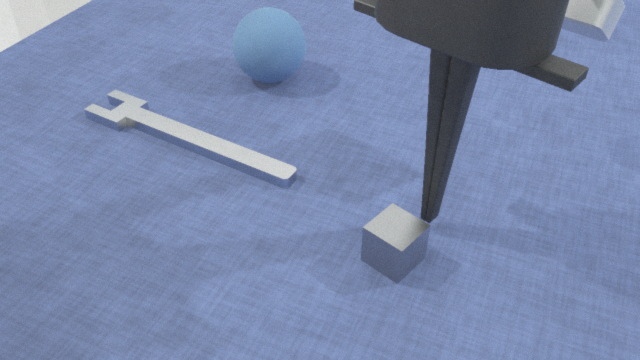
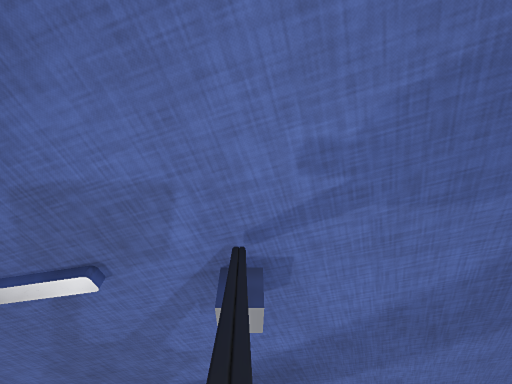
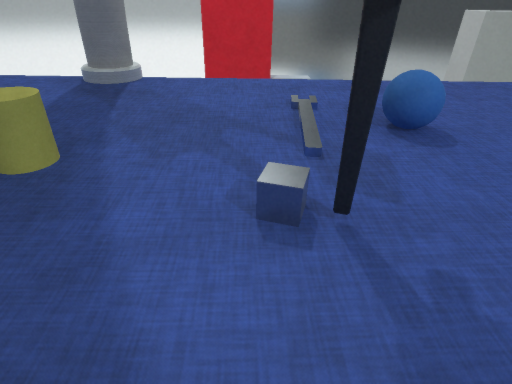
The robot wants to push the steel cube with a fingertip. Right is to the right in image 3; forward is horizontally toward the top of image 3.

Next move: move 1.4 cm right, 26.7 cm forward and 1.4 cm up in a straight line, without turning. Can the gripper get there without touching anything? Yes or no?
Yes
